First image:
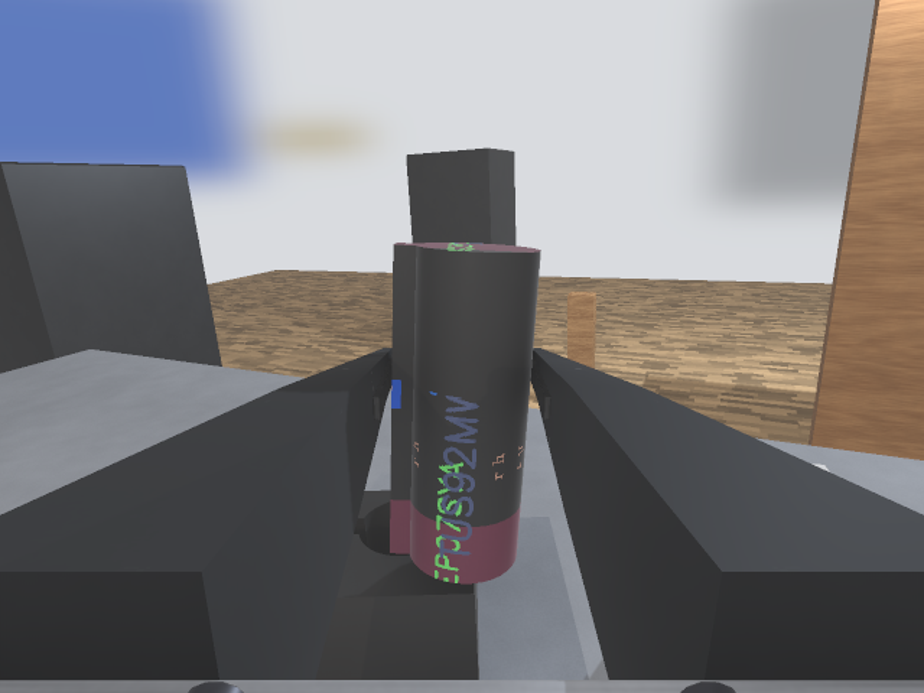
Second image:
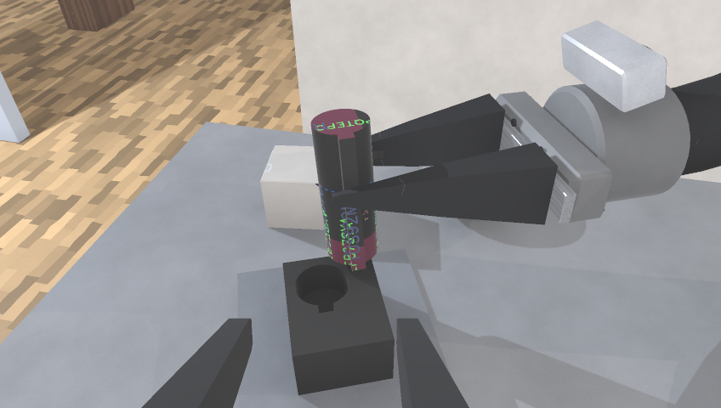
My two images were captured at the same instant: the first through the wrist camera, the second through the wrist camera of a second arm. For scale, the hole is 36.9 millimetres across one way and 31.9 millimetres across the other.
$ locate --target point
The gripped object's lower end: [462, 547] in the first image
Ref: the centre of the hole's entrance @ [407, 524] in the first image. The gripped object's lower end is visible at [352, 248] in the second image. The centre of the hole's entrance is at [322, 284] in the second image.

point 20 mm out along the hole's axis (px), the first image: [402, 470]
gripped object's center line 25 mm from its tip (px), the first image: [466, 468]
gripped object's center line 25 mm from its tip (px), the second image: [349, 214]
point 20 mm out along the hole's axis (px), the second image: [319, 260]
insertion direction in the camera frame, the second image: [0.01, 0.79, 0.62]
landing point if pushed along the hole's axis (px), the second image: [353, 256]
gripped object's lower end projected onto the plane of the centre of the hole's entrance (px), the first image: [463, 567]
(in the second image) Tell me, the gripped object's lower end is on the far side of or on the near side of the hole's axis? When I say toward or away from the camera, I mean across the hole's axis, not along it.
far side
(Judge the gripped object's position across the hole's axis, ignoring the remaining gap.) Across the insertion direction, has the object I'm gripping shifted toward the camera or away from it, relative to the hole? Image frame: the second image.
It has shifted away from the camera.
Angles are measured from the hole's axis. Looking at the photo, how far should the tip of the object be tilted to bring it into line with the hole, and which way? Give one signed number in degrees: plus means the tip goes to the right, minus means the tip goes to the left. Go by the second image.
-3°
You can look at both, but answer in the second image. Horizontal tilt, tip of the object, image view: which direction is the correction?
Left
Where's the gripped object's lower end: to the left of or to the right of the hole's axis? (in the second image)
right
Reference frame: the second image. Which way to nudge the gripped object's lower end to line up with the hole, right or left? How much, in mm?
19.7 mm left
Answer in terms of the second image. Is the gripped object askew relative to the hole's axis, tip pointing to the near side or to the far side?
near side
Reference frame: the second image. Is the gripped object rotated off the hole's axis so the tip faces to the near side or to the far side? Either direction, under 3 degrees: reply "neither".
near side
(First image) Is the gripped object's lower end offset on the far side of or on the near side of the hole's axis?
near side
